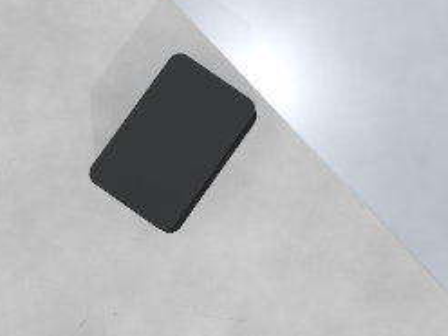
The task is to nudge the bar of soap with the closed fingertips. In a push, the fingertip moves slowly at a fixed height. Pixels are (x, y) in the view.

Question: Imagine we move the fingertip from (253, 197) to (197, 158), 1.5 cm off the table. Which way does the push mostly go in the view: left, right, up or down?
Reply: left

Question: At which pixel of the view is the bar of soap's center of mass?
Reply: (175, 144)

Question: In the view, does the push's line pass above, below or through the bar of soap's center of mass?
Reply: Through it

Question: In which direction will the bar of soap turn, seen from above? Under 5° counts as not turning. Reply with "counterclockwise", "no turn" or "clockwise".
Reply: no turn
